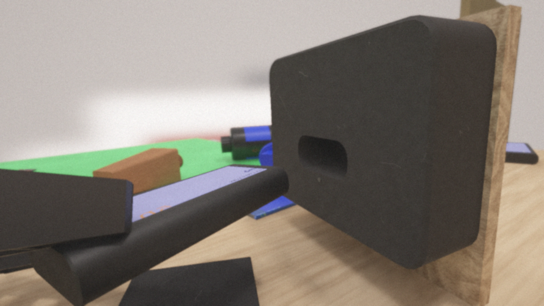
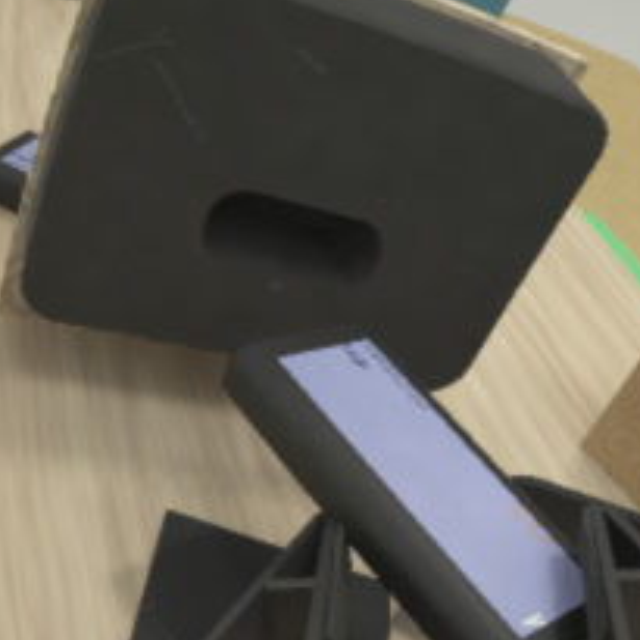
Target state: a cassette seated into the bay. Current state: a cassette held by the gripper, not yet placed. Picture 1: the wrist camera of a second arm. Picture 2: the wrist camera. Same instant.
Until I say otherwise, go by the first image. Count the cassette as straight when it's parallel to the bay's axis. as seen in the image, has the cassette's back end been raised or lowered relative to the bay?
it's been lowered.
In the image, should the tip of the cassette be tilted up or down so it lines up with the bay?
down
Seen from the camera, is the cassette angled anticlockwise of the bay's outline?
Yes
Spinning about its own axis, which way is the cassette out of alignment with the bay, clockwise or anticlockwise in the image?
It's out anticlockwise.
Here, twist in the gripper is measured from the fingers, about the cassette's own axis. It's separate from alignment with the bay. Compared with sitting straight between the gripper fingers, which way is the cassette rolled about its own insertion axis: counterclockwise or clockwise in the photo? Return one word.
clockwise
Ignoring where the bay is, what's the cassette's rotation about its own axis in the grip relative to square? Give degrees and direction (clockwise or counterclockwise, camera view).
34° clockwise
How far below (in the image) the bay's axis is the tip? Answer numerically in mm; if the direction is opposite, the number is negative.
5.2
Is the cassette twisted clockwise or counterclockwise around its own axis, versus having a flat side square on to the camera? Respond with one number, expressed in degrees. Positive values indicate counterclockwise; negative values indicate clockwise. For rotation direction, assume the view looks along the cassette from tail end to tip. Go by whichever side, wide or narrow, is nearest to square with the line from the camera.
-21
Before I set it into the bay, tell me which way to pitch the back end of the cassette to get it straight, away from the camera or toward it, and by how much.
Away from the camera by 27°
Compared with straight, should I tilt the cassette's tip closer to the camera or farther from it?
Closer to the camera.
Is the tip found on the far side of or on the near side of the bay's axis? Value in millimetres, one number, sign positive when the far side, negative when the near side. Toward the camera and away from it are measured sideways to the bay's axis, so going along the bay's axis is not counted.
3.4
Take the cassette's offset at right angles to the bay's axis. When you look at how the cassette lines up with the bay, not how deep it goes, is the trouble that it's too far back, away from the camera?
Yes
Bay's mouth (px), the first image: (319, 155)
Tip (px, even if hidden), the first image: (256, 178)
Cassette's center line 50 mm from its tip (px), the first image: (136, 228)
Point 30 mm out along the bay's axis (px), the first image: (256, 165)
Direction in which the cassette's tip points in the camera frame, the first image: [0.59, -0.19, 0.79]
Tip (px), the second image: (296, 355)
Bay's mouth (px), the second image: (294, 240)
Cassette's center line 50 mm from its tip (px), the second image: (483, 567)
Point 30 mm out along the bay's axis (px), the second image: (319, 332)
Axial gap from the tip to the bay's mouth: 29.4 mm
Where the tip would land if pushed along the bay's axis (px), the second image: (274, 263)
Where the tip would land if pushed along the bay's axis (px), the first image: (317, 168)
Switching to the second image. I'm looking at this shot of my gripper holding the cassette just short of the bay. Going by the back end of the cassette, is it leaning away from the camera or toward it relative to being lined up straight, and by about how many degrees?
Away from the camera, 17°
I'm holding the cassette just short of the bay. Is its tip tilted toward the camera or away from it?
Toward the camera.
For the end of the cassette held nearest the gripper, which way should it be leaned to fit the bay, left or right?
left
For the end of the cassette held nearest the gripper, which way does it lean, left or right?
right
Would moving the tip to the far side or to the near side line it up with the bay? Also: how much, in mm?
Near side, 3.9 mm
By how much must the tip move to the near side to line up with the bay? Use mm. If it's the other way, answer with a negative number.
3.9
